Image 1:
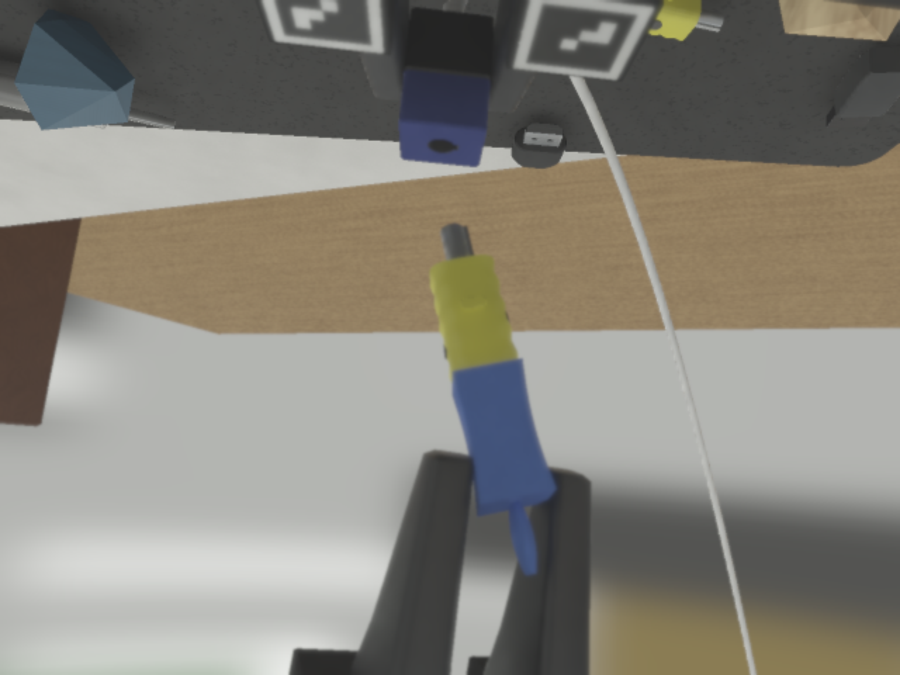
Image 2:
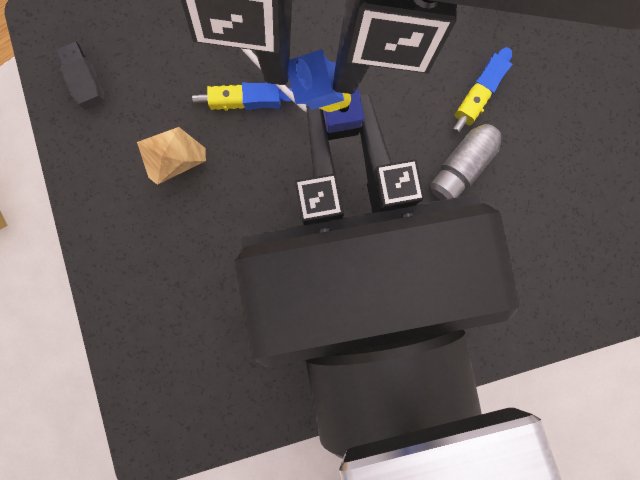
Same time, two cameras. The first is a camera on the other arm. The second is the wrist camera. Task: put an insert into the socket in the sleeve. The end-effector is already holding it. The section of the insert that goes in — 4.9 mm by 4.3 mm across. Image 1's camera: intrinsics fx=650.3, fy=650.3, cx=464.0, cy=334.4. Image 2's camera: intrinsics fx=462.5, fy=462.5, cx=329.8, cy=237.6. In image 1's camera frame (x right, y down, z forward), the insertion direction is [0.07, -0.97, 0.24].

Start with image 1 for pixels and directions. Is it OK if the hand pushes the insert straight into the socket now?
Not yet. Swing the insert's rear end 14.9° left and 10.9° to the far side, pivoting on its tip. Roll it 3.1° clockwise, as seen from its rear end. Shift the insert 3.1 mm left and 1.1 mm to the far side. Then push it straight in.
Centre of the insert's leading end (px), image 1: [451, 229]
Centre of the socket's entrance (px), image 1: [441, 146]
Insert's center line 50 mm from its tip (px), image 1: [517, 513]
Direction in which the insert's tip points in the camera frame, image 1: [-0.20, -0.90, 0.39]
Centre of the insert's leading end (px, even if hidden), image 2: [338, 96]
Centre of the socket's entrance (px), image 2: [343, 106]
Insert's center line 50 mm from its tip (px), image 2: [307, 76]
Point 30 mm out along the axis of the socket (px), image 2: [348, 78]
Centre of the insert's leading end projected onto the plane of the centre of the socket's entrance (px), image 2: [336, 110]
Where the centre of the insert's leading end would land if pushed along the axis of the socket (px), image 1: [458, 144]
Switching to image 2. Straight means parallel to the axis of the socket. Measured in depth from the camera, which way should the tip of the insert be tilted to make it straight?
Toward the camera
